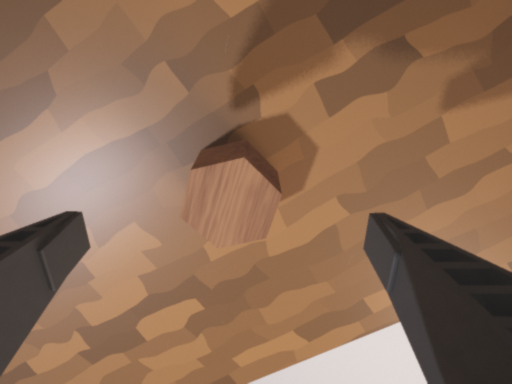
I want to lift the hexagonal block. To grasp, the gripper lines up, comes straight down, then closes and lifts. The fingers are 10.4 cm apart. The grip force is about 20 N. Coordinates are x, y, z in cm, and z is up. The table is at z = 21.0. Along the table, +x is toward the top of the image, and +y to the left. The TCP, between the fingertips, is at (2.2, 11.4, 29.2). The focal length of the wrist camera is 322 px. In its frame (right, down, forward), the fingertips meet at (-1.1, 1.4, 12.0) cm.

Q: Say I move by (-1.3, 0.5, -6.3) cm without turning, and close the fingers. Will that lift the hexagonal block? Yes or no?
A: Yes

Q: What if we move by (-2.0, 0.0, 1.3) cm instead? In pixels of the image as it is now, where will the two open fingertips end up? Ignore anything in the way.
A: (82, 297) and (369, 298)

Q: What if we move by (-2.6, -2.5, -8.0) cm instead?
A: (194, 198) and (358, 199)

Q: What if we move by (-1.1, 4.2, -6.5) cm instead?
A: (70, 187) and (253, 188)

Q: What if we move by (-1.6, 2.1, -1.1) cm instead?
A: (58, 247) and (303, 249)

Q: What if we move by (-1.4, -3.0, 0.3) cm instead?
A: (169, 264) and (440, 265)

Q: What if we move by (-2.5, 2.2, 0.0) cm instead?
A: (46, 282) and (303, 283)

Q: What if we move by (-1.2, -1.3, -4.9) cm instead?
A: (161, 201) and (358, 202)
